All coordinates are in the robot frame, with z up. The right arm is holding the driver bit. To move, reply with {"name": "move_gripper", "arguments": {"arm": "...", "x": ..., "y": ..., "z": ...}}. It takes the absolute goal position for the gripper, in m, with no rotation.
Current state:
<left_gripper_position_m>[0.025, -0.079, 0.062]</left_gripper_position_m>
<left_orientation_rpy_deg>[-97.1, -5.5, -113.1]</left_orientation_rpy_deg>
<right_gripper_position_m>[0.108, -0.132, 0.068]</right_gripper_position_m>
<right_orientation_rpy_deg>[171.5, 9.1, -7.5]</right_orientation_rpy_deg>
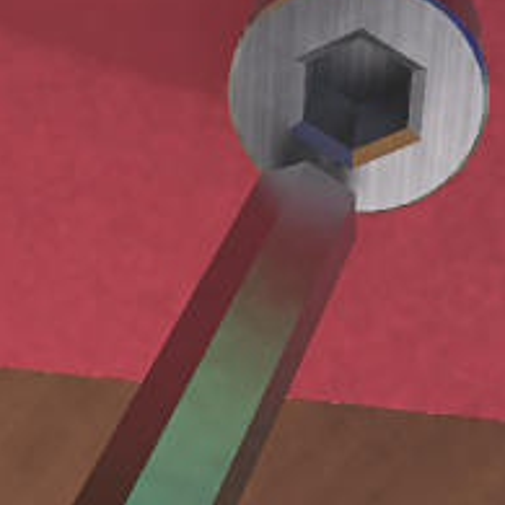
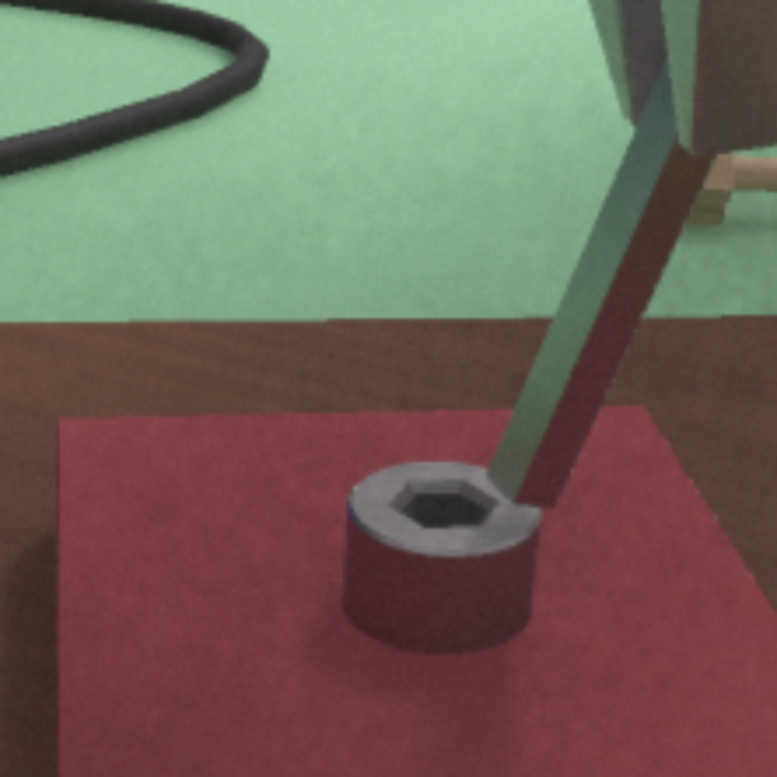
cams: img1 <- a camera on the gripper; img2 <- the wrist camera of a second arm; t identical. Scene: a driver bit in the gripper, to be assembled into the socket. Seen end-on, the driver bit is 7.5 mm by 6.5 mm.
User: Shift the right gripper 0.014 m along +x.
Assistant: {"name": "move_gripper", "arguments": {"arm": "right", "x": 0.122, "y": -0.132, "z": 0.068}}

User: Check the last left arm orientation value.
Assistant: [-97.1, -5.5, -113.1]
